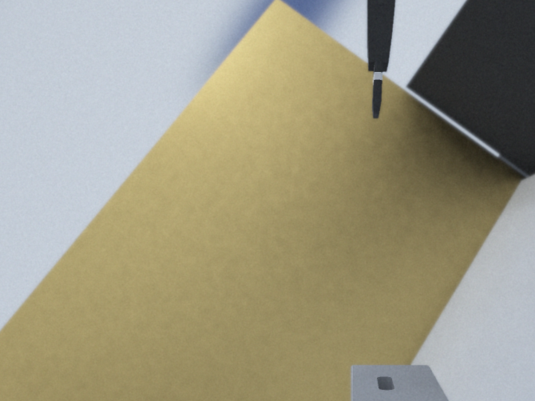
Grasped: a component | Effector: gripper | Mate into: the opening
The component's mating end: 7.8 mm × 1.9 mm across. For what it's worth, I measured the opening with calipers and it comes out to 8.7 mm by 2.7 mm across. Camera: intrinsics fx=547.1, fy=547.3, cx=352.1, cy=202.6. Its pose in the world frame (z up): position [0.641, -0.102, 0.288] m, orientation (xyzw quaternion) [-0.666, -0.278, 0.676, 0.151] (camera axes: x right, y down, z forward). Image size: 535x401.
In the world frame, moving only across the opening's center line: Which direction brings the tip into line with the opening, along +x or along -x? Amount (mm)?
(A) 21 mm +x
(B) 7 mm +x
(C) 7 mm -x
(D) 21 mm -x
A
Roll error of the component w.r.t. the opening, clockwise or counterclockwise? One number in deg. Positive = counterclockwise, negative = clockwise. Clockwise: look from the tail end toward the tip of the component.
0
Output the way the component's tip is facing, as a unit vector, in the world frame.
[0.22, -0.82, -0.54]
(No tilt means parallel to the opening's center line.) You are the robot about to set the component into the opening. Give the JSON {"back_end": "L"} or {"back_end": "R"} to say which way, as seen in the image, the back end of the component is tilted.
{"back_end": "R"}
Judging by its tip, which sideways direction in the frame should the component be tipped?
Right
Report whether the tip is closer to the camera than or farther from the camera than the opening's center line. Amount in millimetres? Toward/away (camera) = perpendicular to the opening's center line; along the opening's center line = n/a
22 mm farther
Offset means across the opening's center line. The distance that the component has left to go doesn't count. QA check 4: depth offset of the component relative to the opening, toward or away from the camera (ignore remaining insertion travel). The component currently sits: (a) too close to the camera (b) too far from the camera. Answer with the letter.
b
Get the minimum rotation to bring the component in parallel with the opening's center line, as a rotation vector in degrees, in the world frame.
[2, 0, 0]
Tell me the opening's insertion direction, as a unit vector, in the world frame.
[0.22, -0.79, -0.57]
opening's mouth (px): (385, 383)
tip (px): (376, 116)
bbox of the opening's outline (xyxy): [377, 376, 394, 390]
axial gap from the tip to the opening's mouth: 53 mm
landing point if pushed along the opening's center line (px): (376, 355)
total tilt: 3 degrees
